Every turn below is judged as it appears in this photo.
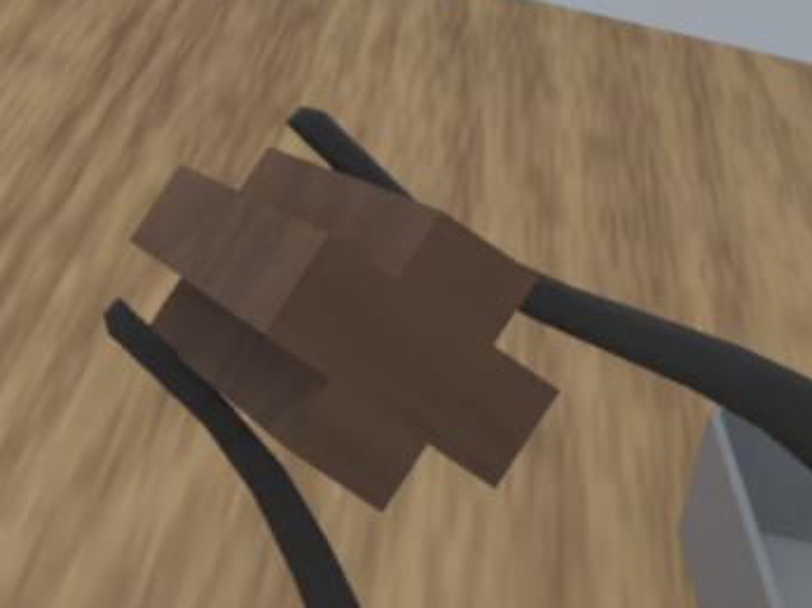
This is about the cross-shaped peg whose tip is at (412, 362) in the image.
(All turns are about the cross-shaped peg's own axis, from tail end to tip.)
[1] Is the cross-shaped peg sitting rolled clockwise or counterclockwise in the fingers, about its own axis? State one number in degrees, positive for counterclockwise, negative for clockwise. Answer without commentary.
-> +10
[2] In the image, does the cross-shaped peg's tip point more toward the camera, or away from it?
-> toward
